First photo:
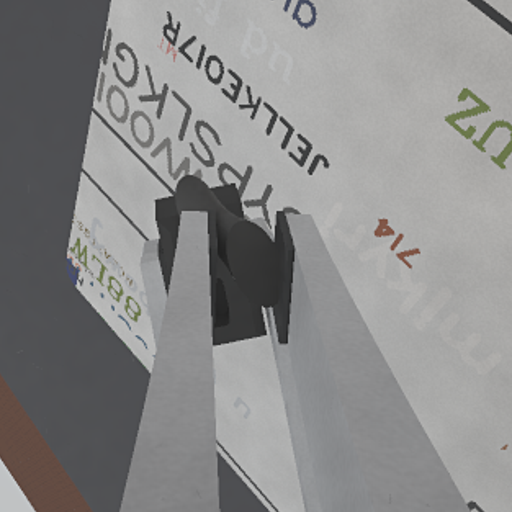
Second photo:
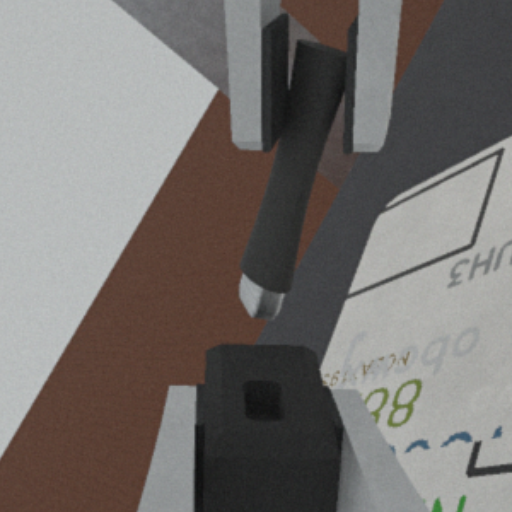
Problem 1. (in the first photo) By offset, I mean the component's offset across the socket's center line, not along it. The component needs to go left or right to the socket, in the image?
Right
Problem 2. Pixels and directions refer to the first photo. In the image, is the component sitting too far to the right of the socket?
No
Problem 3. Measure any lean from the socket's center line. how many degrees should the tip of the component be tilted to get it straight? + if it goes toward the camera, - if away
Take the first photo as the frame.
+3°
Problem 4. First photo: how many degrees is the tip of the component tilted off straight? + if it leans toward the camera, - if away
-3°
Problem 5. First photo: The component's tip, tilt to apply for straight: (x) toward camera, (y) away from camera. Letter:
x
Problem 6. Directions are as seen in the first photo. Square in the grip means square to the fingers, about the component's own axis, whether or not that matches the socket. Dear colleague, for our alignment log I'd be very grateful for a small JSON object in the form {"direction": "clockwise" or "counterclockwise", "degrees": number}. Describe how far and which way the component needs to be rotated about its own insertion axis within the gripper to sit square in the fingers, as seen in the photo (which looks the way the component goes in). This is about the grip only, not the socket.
{"direction": "clockwise", "degrees": 25}
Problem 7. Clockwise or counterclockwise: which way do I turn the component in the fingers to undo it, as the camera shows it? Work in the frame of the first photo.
clockwise
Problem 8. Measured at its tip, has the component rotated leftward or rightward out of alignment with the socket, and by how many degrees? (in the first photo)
Leftward, 12°
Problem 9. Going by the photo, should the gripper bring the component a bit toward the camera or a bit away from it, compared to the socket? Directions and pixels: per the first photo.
A bit away from the camera, 24.4 mm.
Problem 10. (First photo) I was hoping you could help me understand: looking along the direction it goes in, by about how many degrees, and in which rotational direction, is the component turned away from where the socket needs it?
11° counterclockwise
